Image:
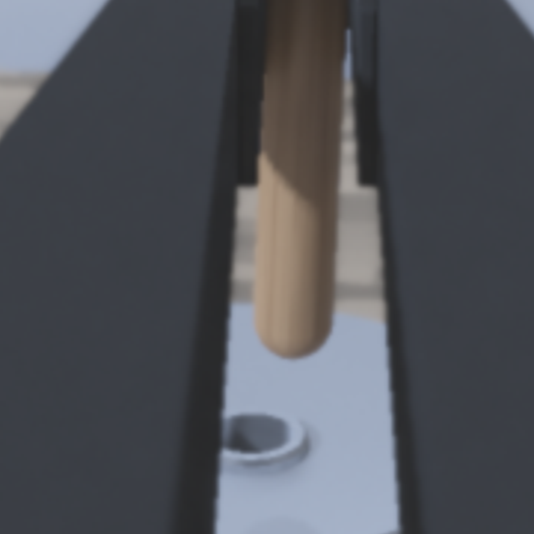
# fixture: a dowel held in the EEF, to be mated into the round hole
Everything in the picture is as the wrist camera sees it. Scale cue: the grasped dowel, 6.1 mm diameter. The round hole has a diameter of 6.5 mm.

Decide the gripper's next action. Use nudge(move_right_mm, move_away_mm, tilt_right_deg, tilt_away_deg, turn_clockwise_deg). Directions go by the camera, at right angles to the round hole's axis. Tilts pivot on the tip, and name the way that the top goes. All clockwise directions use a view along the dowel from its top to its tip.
nudge(-3.1, 3.0, -2, 3, 0)
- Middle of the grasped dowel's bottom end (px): [292, 353]
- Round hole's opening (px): [251, 433]
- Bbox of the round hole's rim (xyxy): [210, 413, 293, 453]
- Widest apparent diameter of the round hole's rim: 83 px
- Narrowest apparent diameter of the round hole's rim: 40 px
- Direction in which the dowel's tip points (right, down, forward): [-0.04, 0.97, 0.24]

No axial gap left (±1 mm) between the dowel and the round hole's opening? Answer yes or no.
No
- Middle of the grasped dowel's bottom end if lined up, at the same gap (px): [251, 336]
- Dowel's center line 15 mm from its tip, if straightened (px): [291, 166]
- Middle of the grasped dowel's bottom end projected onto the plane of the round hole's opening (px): [292, 451]
